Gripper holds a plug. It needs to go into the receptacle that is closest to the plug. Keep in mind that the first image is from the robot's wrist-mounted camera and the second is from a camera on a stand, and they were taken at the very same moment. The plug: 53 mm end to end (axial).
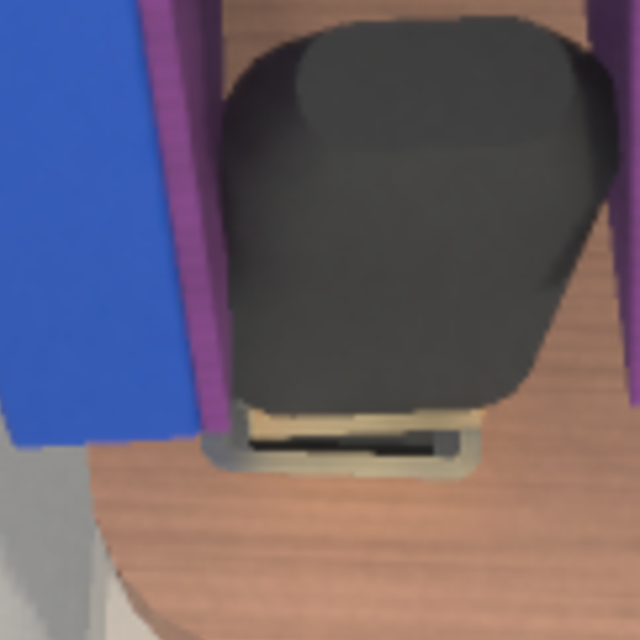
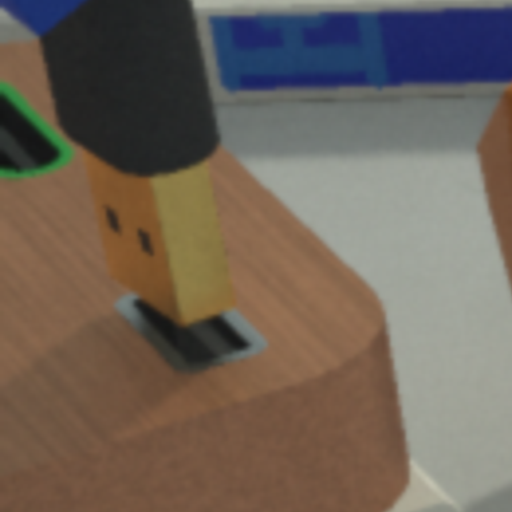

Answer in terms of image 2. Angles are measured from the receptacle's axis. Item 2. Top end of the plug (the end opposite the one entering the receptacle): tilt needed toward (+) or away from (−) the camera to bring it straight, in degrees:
2°
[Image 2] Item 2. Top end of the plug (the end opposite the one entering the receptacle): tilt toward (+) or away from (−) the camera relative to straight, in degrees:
-2°
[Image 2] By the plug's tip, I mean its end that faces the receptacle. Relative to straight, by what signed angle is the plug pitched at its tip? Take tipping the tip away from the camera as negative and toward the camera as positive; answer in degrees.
+2°
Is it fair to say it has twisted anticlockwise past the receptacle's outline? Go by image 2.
Yes
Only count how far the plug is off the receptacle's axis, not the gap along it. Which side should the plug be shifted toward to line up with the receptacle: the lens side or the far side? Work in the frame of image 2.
the lens side
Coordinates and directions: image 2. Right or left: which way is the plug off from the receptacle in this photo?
It's off to the left.
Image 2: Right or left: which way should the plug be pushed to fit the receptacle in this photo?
It should be pushed to the right.
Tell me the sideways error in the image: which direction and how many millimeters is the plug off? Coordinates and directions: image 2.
Left, 0.8 mm
